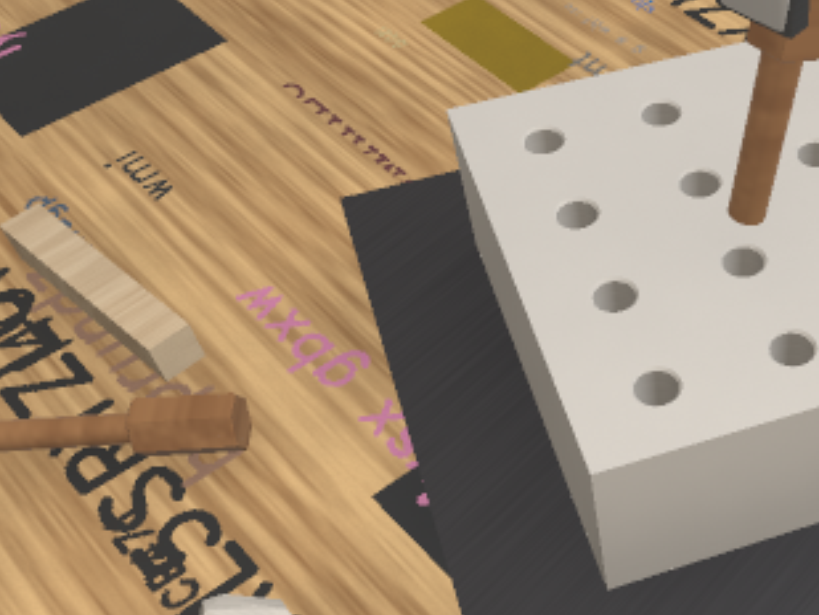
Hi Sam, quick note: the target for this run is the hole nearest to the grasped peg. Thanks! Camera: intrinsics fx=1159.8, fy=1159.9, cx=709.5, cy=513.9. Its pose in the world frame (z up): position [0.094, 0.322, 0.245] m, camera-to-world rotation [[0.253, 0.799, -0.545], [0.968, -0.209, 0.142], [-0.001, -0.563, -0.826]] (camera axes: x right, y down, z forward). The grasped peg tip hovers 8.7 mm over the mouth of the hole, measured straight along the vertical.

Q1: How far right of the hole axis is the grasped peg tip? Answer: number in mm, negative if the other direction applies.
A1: 0
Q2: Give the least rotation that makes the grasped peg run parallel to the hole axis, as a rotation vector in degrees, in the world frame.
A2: [10, 1, 0]
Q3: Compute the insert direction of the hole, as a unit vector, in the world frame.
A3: [0.00, 0.00, -1.00]
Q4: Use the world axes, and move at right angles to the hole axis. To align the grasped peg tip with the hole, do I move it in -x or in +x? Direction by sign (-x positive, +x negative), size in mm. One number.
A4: -5
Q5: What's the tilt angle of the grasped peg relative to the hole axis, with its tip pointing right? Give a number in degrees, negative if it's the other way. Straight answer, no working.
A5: -9
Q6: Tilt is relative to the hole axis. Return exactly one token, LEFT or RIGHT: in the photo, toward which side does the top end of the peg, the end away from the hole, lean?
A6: RIGHT
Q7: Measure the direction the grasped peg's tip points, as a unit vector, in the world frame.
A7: [0.02, -0.17, -0.98]
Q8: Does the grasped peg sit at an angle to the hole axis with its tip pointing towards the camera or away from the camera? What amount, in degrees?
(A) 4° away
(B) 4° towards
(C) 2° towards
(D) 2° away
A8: B
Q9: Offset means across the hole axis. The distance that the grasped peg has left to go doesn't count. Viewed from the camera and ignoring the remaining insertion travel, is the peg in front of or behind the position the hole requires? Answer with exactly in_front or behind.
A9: behind
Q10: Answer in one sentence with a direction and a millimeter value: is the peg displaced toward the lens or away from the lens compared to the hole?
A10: It is displaced 5 mm away from the lens.
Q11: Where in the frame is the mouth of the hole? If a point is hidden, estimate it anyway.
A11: [742, 260]
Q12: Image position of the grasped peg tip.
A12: [746, 213]
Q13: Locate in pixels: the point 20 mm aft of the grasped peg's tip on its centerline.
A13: [765, 131]
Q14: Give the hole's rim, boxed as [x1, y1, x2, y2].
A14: [721, 245, 763, 274]
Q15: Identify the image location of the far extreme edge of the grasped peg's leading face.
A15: [746, 201]
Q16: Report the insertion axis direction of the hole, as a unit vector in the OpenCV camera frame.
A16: [0.00, 0.56, 0.83]
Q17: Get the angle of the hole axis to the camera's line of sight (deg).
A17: 47
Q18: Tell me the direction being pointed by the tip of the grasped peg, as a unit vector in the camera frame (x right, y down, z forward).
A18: [-0.16, 0.61, 0.78]
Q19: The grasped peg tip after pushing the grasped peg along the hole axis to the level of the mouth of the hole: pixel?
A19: [745, 244]
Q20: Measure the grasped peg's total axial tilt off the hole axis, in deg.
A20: 10
